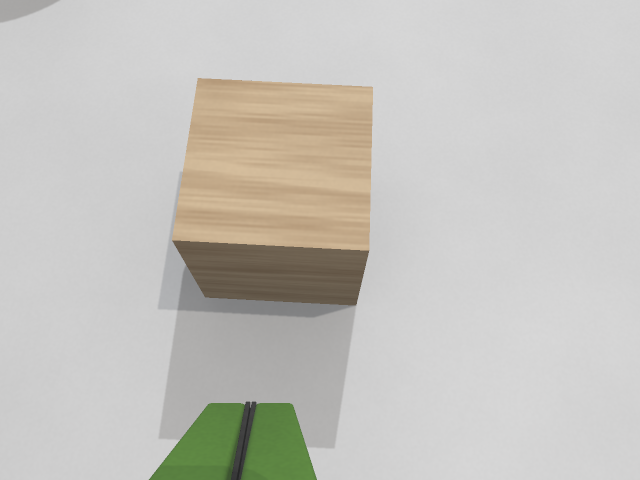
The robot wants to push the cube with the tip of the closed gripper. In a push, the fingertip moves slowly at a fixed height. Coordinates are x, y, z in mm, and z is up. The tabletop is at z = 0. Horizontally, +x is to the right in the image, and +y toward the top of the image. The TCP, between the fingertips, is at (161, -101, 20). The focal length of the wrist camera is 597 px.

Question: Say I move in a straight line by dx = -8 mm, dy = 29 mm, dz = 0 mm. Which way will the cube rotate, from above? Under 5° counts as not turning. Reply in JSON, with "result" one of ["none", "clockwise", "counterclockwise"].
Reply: {"result": "clockwise"}

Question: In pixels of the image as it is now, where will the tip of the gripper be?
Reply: (211, 246)
